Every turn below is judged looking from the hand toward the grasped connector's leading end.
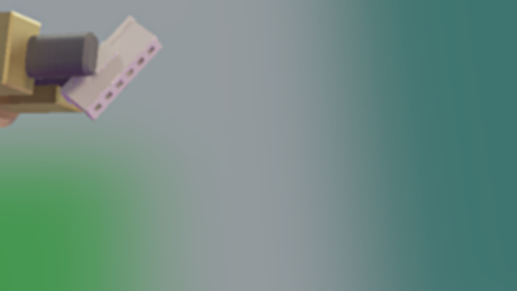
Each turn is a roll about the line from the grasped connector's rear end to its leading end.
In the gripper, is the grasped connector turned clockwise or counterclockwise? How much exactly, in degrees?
19° counterclockwise
